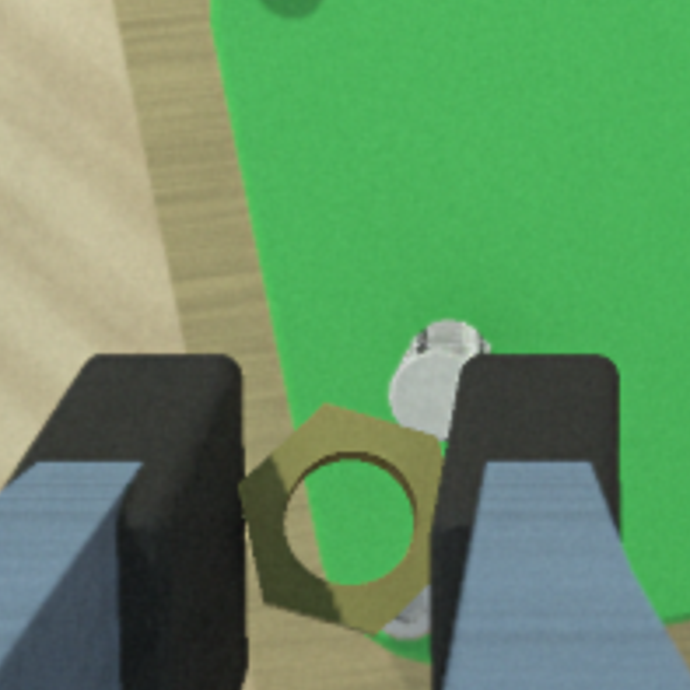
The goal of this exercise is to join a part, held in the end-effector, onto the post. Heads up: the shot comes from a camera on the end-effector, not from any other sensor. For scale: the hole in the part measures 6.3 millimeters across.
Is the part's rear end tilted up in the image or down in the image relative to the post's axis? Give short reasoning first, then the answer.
Leading end at (348, 524)
10 mm back along its center line: (353, 510)
If it were straight, that would be at (327, 571)
The difference has a component of 58.9 px up in the image
At about 21.86 px/mm, that's 58.9 / 21.86 = 2.7 mm
Its rear end leans asin(2.7 / 10) = 16° that way, so its leading end points down in the image
Final answer: Up
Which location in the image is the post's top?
(436, 397)
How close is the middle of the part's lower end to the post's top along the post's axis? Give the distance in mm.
Can't tell exactly when looking along the axis: about 27 to 46 mm. A side view would help.
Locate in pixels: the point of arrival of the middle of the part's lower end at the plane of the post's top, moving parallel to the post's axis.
(408, 393)
